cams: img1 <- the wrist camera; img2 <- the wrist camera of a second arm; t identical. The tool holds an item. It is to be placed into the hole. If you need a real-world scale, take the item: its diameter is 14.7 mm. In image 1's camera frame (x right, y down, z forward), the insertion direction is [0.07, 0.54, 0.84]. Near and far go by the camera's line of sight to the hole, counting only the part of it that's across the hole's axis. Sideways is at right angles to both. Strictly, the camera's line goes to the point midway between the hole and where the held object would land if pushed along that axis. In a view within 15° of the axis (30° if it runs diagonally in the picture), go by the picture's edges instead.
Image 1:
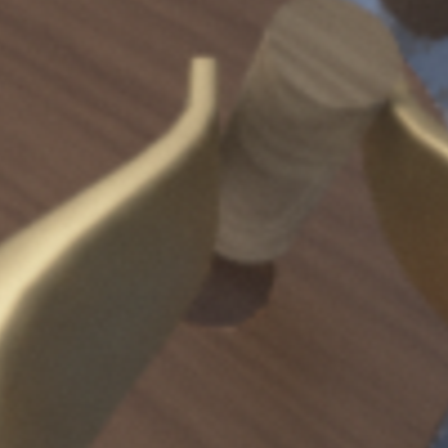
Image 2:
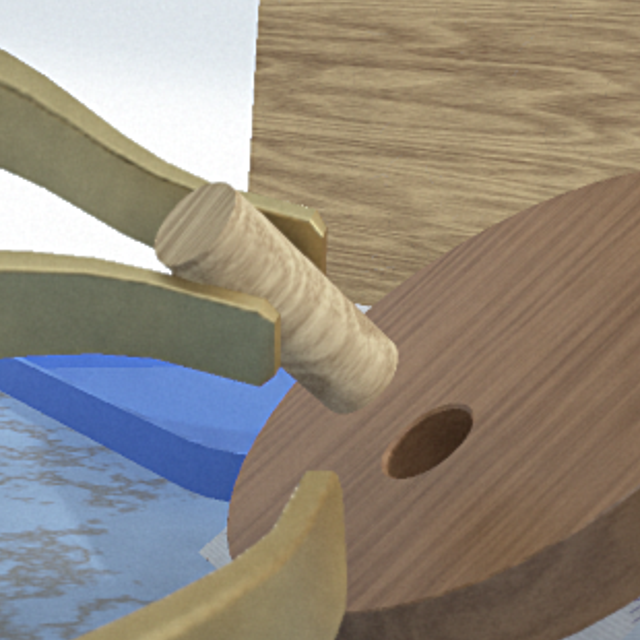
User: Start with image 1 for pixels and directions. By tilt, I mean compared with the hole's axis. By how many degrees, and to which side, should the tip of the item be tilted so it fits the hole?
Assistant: 16° to the right
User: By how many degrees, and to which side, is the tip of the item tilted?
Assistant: 16° to the left
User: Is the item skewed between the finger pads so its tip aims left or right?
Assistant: Left
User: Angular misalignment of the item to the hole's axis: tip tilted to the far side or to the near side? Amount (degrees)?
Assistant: 1 degree to the near side
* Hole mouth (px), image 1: (217, 271)
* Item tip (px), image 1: (245, 212)
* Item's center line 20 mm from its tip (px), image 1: (286, 137)
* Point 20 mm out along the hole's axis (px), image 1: (209, 214)
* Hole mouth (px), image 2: (427, 440)
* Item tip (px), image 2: (359, 374)
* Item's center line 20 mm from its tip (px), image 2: (279, 300)
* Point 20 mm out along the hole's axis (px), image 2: (361, 351)
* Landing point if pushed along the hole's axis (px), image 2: (422, 458)
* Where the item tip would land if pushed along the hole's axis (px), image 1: (249, 265)
